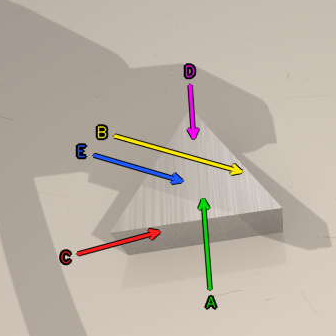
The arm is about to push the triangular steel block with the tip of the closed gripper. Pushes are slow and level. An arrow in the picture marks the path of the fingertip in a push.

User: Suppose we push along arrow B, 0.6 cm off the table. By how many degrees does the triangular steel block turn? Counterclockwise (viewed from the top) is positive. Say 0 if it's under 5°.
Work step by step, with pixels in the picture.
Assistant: The push goes from (115, 136) to (240, 171).
In the picture, it goes mostly right.
The center of mass is at (199, 192). Projected to the push's height, it's at (201, 197).
The push's line passes above the center of mass.
Pushing right, above the center of mass, turns it clockwise.
Answer: -52
